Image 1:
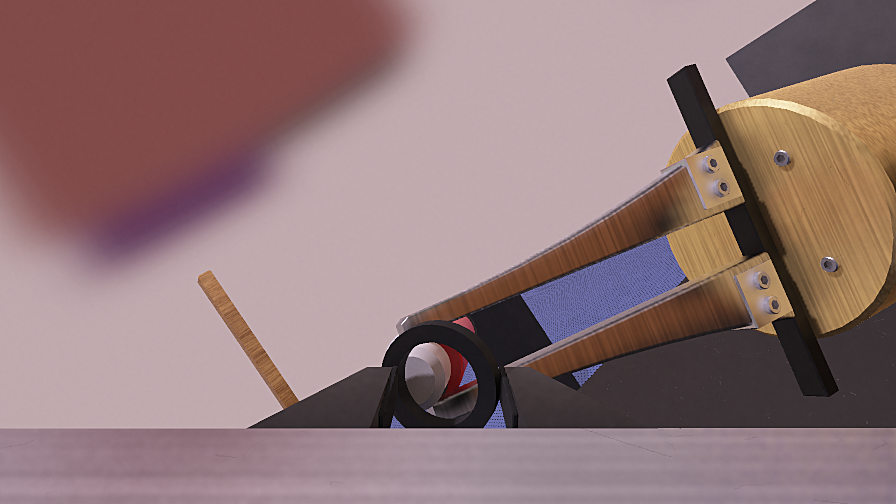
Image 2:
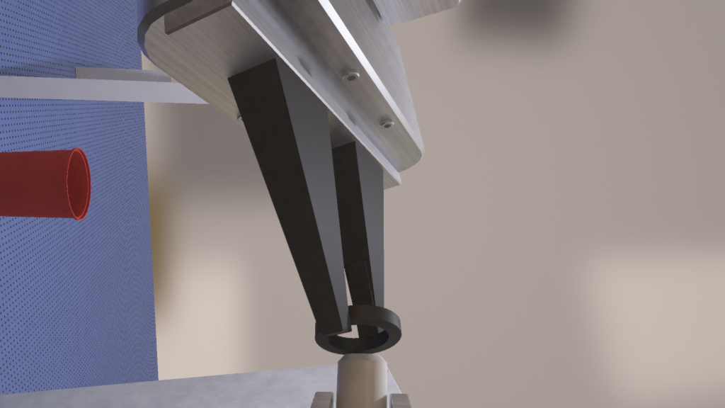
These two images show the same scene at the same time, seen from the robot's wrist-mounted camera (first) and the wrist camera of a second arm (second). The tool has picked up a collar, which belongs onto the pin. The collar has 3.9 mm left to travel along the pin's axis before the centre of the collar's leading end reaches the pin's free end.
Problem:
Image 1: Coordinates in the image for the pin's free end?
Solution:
(411, 381)

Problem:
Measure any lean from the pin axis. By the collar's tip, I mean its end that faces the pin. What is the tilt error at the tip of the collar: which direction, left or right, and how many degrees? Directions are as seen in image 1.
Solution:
Right, 15°

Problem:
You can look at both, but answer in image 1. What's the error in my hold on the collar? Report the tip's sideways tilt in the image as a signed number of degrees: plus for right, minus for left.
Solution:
15°

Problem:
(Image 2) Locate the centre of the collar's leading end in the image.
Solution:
(358, 338)

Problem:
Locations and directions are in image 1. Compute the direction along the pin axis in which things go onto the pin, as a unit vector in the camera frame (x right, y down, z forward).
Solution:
[0.09, 0.05, 0.99]

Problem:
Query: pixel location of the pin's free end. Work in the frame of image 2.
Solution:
(362, 355)

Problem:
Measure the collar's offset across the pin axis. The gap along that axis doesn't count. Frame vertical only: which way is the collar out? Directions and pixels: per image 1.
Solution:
Toward the top

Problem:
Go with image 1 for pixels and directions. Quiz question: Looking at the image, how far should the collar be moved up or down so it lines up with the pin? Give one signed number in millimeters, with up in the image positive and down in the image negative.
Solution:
-1.5 mm

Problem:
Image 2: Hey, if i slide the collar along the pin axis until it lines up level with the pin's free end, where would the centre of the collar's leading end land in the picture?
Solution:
(358, 352)

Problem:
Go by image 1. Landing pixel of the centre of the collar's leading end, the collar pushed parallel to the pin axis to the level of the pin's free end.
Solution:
(445, 374)

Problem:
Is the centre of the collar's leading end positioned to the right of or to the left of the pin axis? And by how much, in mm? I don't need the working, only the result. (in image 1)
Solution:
7.4 mm right

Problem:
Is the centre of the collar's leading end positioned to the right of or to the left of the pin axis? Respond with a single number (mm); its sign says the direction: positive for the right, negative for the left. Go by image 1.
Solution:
7.4

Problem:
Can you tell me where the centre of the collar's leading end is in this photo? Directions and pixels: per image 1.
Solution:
(443, 378)

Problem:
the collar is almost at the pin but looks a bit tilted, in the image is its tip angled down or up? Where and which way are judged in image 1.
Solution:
its tip is angled up.

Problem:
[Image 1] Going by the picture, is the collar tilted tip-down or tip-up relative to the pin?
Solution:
tip-up

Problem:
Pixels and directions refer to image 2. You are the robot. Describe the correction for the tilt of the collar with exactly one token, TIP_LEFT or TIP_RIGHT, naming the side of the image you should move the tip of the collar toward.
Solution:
TIP_LEFT

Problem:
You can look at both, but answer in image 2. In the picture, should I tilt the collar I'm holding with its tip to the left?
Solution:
Yes

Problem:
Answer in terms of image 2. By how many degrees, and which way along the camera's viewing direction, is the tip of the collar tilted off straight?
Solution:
18° toward the camera

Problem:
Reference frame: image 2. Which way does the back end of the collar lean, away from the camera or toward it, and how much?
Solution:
Away from the camera, 18 degrees.

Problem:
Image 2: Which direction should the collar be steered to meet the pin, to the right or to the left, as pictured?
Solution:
It should be steered to the right.

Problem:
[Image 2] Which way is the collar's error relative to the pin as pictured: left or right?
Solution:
Left
